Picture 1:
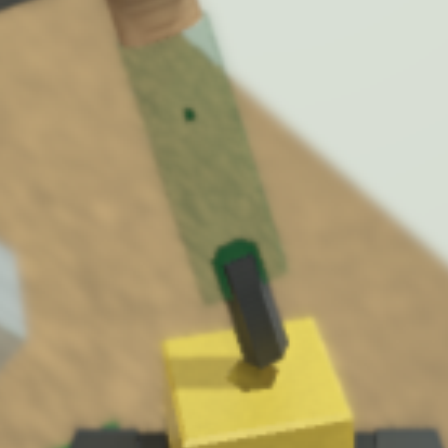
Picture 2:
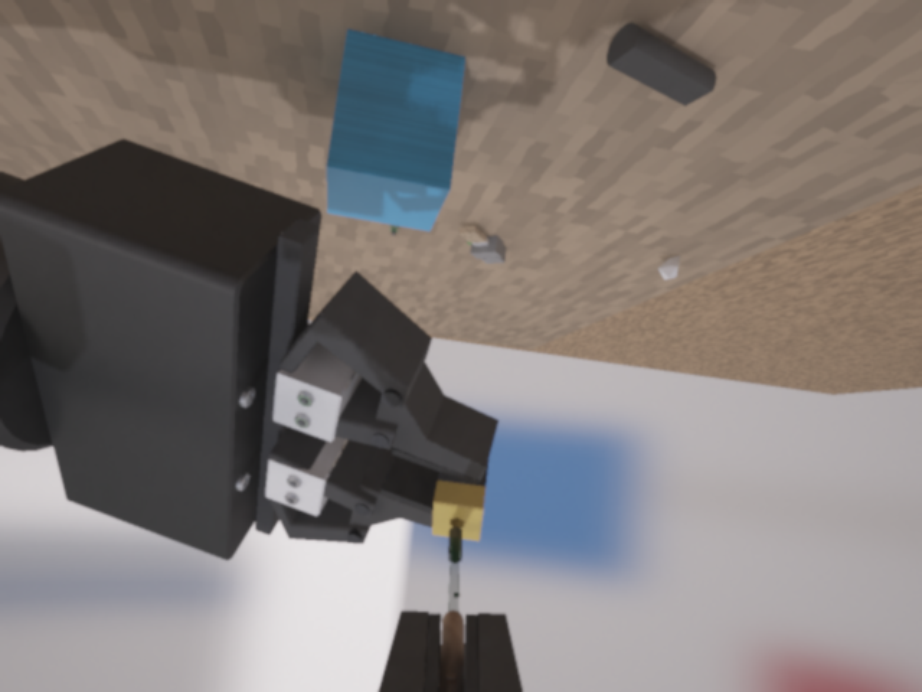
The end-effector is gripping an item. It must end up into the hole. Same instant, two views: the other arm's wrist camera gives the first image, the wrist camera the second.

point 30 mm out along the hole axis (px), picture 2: (440, 635)
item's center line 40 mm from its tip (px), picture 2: (451, 666)
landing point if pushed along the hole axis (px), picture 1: (267, 372)
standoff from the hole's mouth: 1.8 mm

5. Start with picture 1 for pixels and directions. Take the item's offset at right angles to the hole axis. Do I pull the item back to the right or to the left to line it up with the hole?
left

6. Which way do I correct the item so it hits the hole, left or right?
left
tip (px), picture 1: (267, 353)
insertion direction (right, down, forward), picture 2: [0.12, -0.58, 0.81]
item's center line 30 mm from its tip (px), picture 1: (158, 19)

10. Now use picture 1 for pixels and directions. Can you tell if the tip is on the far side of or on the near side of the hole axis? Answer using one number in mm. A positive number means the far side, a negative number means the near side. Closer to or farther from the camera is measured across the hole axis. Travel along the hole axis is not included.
0.2
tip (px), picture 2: (455, 531)

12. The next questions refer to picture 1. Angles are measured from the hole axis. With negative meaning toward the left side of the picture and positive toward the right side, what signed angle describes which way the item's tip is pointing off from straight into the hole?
+15°
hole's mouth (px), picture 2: (457, 523)
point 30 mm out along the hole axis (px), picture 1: (243, 33)
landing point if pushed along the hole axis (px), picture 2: (456, 526)
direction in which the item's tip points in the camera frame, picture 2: [0.01, -0.37, 0.93]
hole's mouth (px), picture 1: (252, 374)

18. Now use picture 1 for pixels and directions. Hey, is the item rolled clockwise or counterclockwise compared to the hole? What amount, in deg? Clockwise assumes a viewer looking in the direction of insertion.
counterclockwise, 3 degrees

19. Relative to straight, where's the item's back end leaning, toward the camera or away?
It's leaning away from the camera.

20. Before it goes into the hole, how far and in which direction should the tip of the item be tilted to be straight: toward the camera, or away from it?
2° away from the camera

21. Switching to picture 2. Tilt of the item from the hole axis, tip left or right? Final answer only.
left
